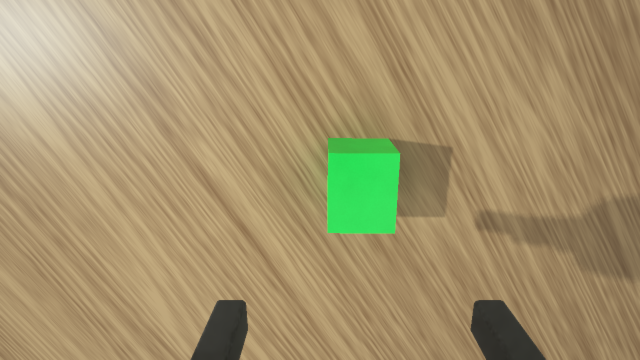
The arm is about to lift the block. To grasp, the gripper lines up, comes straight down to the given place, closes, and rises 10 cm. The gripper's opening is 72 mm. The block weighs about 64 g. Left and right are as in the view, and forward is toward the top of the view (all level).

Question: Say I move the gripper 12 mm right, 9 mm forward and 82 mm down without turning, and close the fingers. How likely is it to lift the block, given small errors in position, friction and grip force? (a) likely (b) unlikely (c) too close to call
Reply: b
